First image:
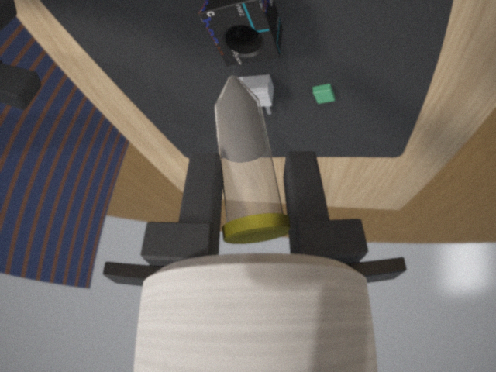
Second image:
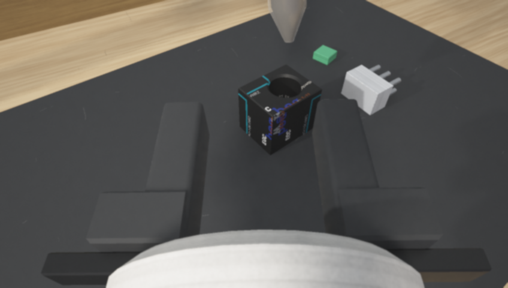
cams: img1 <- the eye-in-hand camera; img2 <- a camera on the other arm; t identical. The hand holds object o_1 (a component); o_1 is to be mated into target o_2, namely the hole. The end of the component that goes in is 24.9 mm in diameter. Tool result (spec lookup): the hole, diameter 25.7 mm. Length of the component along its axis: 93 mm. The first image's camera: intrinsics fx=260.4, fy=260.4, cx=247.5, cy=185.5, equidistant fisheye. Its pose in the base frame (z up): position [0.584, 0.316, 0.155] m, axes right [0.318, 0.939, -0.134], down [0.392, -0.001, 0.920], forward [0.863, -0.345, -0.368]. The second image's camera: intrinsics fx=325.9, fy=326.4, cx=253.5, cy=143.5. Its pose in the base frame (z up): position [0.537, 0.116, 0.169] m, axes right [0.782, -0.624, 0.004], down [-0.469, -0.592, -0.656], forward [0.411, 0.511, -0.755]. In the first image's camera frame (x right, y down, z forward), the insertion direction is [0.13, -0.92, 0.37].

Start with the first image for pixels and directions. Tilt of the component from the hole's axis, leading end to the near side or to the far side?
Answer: Far side
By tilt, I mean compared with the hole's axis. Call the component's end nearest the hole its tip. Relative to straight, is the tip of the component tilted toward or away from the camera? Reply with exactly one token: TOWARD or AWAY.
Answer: AWAY
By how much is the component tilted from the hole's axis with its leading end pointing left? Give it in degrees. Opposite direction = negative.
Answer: +15
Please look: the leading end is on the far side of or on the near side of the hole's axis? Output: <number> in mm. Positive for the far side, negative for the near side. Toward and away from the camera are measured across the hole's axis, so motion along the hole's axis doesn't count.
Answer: 0
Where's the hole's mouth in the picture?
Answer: (243, 41)
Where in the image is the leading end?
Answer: (233, 79)
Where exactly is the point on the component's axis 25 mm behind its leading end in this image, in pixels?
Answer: (238, 110)
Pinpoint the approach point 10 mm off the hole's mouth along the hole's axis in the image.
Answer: (240, 50)
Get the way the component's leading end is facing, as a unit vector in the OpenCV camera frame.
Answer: [-0.14, -0.91, 0.39]
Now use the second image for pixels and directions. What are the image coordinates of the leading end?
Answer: (289, 41)
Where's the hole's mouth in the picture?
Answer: (285, 85)
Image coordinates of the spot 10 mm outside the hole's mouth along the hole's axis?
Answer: (286, 75)
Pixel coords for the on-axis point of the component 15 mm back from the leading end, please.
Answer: (287, 18)
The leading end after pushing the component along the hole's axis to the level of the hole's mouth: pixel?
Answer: (284, 85)
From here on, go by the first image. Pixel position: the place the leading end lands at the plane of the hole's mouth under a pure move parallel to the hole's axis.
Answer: (242, 41)
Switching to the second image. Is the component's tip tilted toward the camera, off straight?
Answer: Yes.
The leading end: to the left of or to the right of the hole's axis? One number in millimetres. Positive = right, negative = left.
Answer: 0
